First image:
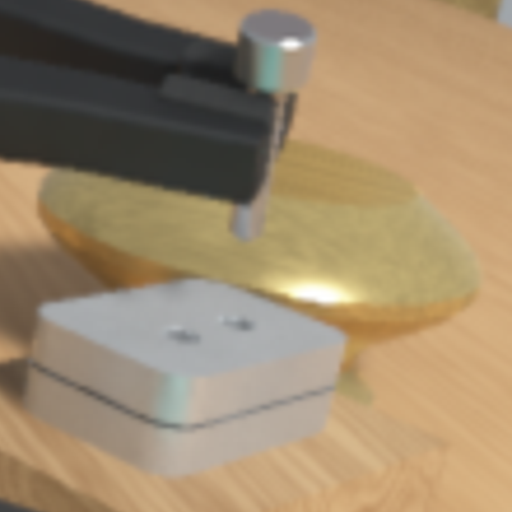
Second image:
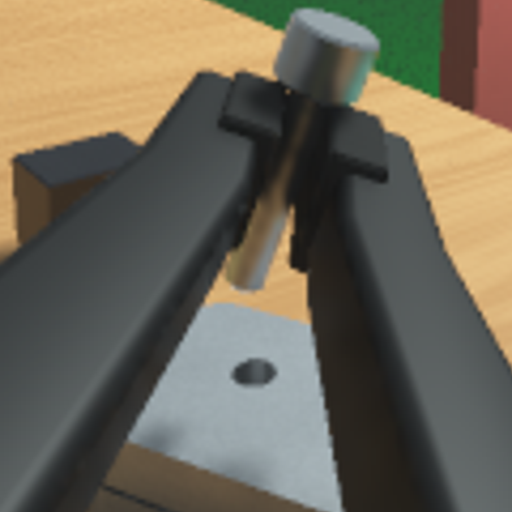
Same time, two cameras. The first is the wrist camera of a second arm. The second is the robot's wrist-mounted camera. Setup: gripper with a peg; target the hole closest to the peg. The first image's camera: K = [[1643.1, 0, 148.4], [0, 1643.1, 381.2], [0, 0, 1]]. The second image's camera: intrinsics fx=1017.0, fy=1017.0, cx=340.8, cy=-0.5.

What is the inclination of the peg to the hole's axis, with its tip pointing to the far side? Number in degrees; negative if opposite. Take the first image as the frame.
+19

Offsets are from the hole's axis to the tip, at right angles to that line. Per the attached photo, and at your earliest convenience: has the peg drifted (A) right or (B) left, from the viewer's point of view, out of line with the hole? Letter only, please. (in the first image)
B

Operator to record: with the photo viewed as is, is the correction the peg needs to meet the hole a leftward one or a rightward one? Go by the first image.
Rightward

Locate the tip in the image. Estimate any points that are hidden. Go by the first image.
(245, 234)

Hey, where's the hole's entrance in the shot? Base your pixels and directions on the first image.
(237, 323)

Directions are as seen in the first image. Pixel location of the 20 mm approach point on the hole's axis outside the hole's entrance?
(265, 193)

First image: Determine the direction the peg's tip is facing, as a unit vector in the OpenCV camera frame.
[-0.10, 0.78, 0.62]

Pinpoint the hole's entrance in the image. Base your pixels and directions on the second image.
(253, 372)

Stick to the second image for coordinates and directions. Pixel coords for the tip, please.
(241, 284)

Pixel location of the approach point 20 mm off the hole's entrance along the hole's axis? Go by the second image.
(252, 223)

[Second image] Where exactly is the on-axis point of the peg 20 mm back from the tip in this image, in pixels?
(297, 134)

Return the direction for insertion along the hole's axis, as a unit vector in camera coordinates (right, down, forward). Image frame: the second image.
[-0.02, 0.97, 0.24]

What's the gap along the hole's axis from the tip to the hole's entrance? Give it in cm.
1.31 cm

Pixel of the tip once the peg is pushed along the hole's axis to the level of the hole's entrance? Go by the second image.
(242, 381)

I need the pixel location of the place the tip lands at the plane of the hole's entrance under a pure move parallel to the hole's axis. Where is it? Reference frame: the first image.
(227, 317)

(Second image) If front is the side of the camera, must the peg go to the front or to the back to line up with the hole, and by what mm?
To the back, 1.8 mm.

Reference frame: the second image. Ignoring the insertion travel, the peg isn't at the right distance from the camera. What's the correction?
Move it farther from the camera.

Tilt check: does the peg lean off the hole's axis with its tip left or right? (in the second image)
left
